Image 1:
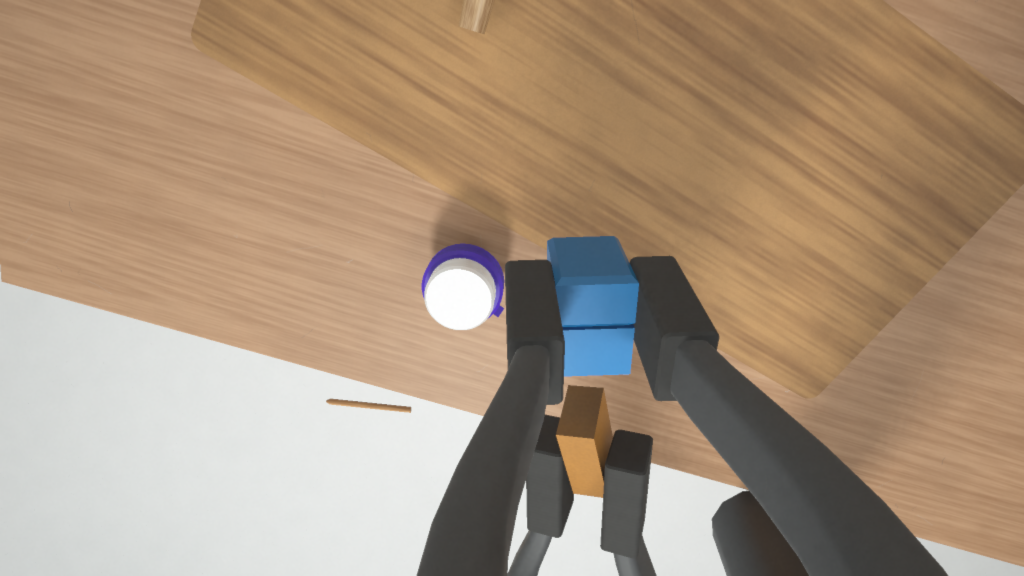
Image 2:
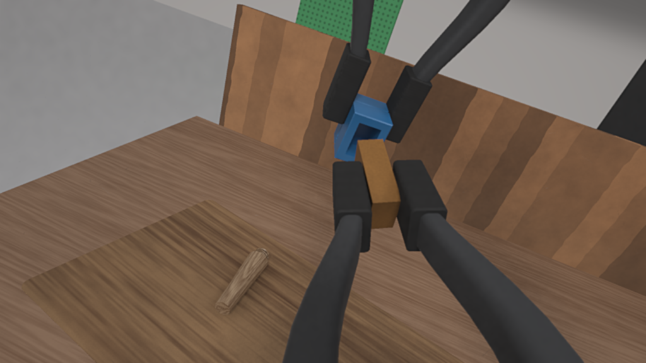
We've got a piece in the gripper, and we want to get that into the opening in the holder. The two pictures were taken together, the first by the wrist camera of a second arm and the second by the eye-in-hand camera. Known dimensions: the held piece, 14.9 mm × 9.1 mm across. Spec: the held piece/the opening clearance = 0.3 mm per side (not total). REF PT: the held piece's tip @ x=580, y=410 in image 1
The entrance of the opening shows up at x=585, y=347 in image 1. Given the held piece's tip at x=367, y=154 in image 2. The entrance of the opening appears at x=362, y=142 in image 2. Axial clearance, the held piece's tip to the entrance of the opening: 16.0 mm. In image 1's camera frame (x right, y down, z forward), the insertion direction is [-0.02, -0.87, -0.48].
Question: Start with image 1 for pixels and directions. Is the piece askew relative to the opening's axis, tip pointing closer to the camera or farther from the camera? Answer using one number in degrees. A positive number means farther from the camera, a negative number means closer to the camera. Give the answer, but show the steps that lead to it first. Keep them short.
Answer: Tip at x=580, y=410
20 mm back along its center line: x=591, y=455
If it were straight, that would be at x=577, y=470
The difference has a component of 13.3 px farther from the camera
At about 2.81 px/mm, that's 13.3 / 2.81 = 4.7 mm
Its rear end leans asin(4.7 / 20) = 14° that way, so its tip points closer to the camera
Final answer: -14
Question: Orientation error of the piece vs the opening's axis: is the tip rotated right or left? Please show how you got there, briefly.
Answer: Tip at x=580, y=410
20 mm back along its center line: x=591, y=455
If it were straight, that would be at x=577, y=470
The difference has a component of 12.9 px right
At about 3.84 px/mm, that's 12.9 / 3.84 = 3.4 mm
Its rear end leans asin(3.4 / 20) = 10° that way, so its tip points left
Final answer: Left
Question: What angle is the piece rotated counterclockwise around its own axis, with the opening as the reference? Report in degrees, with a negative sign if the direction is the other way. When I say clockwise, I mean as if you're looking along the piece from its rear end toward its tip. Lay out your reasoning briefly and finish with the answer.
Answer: Across its tip, its midline runs from x=562, y=409 to x=599, y=412
Matched to the opening, that would run from x=562, y=414 to x=599, y=407
So it's rolled about 18° counterclockwise
Final answer: 18
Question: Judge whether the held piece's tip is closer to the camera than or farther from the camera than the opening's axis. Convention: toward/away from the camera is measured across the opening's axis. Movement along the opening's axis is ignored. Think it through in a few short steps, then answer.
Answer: Image 1: tip at x=580, y=410, opening at x=585, y=347
Image 2: tip at x=367, y=154, opening at x=362, y=142
Let g be the gap along the axis, d the offset away from image 1's camera, and s the offset to the right in image 1
s ≈ -0.4 mm
In image 1 it looks 15.3 mm out along the axis: 0.83 g - 0.56 d = 15.3
In image 2 it looks 4.6 mm out along the axis: 0.48 g + 0.81 d + 0.33 s = 4.6
Solving: g = 16.0 mm, d = -3.6 mm
Final answer: Closer
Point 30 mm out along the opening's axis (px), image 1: x=580, y=443
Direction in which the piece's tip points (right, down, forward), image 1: [-0.22, -0.73, -0.65]
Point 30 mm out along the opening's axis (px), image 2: x=369, y=184
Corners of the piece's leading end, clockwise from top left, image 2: x=357, y=140, x=382, y=139, x=376, y=167, x=353, y=168
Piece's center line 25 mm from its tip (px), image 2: x=381, y=209
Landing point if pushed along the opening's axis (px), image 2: x=364, y=134
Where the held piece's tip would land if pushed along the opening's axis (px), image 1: x=582, y=356
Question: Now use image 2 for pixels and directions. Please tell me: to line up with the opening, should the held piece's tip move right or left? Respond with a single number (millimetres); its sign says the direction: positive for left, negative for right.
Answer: 1.0
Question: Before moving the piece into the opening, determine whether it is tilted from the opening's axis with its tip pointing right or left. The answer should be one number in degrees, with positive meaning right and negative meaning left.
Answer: -4
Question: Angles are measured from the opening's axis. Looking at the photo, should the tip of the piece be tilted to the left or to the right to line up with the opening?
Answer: To the right.
